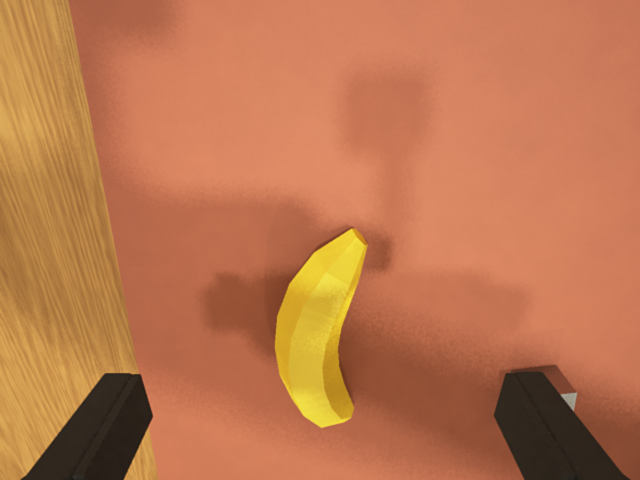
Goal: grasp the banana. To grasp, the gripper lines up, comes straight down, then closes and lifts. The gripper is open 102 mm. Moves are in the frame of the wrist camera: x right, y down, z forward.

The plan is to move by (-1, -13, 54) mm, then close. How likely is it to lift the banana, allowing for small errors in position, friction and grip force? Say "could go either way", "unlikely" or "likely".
unlikely

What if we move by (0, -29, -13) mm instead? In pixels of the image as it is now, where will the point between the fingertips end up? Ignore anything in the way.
(323, 303)

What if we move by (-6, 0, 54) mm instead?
(308, 343)

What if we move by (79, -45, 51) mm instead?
(506, 240)

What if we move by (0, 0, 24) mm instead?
(322, 367)
